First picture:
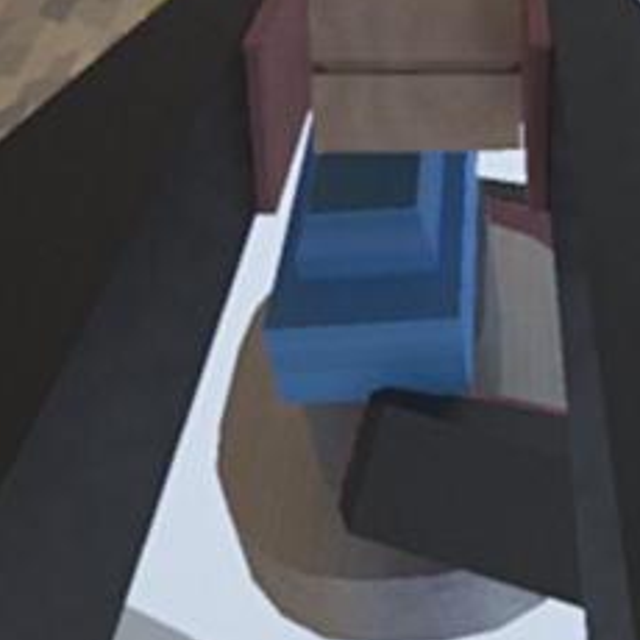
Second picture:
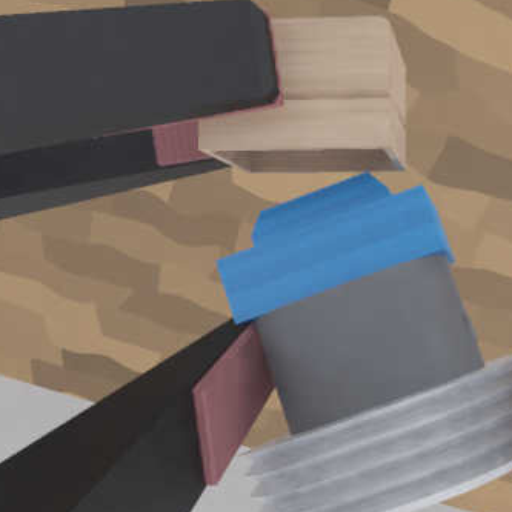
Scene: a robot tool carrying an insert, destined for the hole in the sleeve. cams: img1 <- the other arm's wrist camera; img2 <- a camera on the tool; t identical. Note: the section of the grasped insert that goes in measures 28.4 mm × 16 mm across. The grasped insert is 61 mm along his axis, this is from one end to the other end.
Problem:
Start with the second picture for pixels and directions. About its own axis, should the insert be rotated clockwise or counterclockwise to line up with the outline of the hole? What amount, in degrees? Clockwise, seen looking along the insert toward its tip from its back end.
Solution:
clockwise, 1°
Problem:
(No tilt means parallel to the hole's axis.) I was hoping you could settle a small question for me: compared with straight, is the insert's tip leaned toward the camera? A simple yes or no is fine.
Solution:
No
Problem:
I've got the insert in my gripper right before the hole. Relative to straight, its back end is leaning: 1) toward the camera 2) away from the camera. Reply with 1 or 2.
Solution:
1
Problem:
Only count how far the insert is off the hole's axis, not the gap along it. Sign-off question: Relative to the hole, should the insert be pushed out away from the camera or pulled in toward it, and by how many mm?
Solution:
In toward the camera, 6.6 mm
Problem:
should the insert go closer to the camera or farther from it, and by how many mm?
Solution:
closer to the camera, 6.6 mm
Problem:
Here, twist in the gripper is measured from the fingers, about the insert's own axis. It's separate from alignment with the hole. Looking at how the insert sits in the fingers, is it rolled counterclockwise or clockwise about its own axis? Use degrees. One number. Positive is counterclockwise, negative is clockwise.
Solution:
+7
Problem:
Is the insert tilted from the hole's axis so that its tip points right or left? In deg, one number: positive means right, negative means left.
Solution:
-17
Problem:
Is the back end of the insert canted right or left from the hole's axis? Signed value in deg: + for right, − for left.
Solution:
+17
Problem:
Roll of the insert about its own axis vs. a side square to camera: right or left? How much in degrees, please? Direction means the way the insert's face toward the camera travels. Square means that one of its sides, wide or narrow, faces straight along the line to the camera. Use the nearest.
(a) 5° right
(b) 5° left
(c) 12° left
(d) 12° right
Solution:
c
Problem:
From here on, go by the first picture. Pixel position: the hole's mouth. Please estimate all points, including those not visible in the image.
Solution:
x=426, y=96
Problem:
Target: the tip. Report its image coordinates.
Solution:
x=371, y=143
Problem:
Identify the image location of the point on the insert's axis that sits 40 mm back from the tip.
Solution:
x=410, y=355
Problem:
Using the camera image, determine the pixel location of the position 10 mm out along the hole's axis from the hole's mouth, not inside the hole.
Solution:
x=427, y=172
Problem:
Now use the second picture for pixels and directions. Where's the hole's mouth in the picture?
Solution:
x=311, y=161
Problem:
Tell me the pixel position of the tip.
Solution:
x=323, y=198
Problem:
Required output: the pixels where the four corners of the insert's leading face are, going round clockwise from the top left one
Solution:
x=260, y=211, x=367, y=171, x=381, y=187, x=284, y=223
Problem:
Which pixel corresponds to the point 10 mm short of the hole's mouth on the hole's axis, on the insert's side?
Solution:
x=311, y=212
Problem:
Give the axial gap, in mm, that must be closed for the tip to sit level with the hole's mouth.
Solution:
6.3 mm
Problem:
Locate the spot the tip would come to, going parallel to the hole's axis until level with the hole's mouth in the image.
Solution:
x=323, y=168
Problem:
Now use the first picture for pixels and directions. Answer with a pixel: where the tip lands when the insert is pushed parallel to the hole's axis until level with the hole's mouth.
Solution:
x=370, y=95
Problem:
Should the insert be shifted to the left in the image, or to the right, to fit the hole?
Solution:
It should be shifted to the right.
